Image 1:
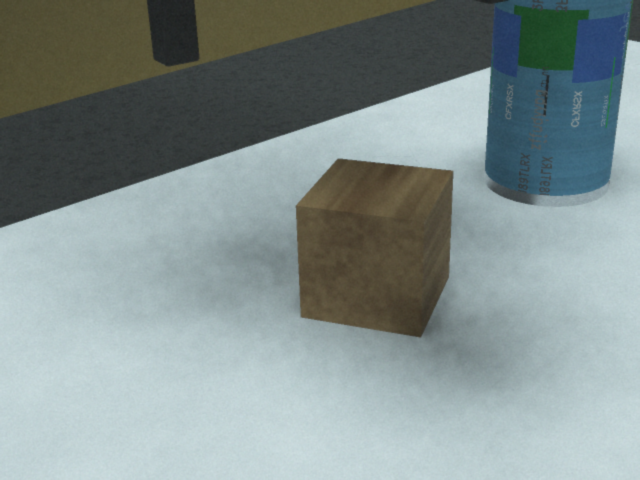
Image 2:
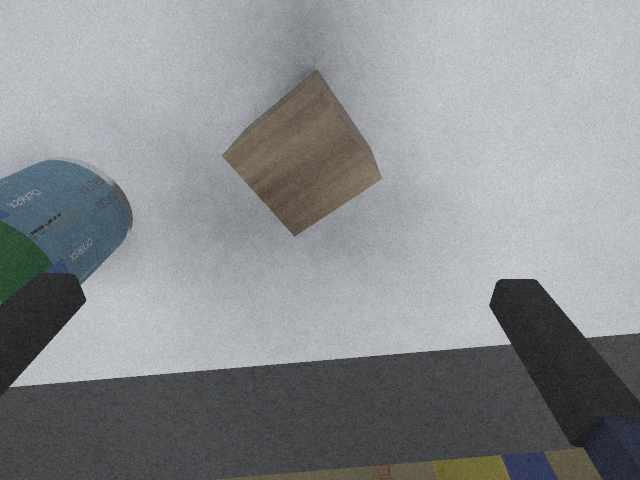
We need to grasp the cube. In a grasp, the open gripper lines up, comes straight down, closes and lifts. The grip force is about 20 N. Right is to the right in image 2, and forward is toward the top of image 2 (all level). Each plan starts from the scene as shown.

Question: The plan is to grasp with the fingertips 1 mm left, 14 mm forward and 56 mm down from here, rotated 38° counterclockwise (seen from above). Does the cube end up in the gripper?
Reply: Yes

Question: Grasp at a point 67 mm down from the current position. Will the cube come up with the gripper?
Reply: No.

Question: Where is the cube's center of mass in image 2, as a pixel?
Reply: [306, 150]

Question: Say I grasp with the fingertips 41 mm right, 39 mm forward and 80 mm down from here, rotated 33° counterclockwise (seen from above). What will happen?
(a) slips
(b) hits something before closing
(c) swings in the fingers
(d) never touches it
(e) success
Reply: b

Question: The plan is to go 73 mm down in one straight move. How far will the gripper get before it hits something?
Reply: All the way

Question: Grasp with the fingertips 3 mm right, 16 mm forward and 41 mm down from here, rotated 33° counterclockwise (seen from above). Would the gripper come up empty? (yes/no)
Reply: yes
